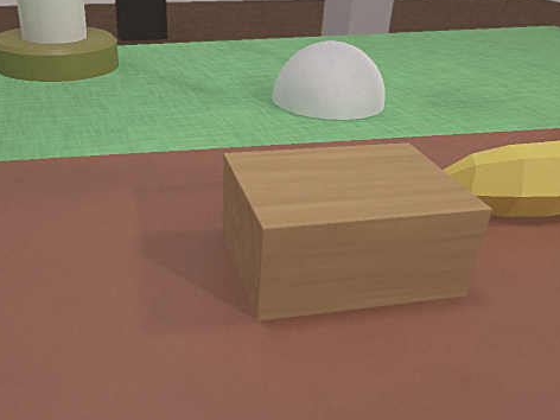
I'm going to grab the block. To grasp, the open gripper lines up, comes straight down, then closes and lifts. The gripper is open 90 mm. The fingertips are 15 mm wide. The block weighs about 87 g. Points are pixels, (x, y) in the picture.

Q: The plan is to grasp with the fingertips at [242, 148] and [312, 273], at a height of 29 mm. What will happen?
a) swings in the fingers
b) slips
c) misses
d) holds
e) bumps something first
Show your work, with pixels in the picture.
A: Way in: clear.
The fingers overlap it by 4 mm from their tips.
Width at the pads: 57 mm
Once gripped, the pads press on it head-on.
Weight: about 87 g
Center of mass: [341, 222], 28 mm horizontally from the middle of where it's gripped
The pads can hold that.
Answer: d
